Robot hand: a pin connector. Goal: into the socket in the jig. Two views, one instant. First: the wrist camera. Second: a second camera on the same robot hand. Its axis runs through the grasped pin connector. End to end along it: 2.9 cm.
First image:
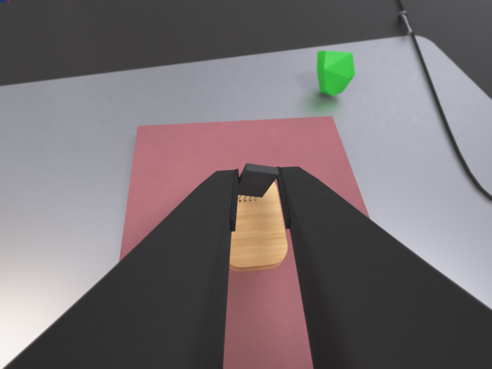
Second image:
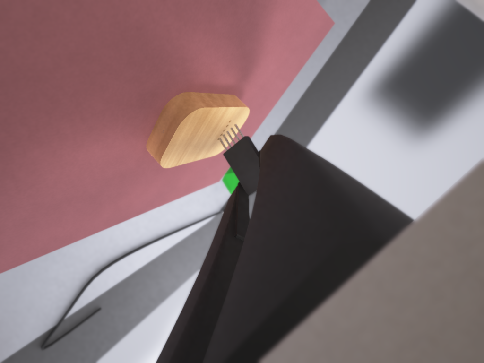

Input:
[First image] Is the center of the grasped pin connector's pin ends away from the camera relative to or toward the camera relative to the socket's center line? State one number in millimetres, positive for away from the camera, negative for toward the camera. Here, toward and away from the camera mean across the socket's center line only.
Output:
-0.3

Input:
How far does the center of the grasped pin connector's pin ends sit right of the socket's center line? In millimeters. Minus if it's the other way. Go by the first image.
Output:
-0.6

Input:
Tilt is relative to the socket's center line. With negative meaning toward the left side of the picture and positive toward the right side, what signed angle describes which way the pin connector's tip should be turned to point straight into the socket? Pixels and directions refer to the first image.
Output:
+14°

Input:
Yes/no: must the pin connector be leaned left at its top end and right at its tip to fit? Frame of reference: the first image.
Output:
yes
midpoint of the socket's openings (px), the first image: (245, 200)
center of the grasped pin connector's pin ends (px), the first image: (243, 199)
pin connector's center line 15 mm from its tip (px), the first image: (252, 185)
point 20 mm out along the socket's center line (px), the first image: (246, 179)
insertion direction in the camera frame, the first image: [-0.04, 0.52, 0.85]
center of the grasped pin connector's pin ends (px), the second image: (227, 131)
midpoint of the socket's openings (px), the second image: (224, 130)
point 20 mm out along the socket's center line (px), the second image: (255, 161)
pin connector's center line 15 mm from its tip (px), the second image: (244, 159)
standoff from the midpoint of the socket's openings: 1.5 mm
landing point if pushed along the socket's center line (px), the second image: (224, 129)
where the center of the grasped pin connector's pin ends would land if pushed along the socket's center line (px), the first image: (243, 200)
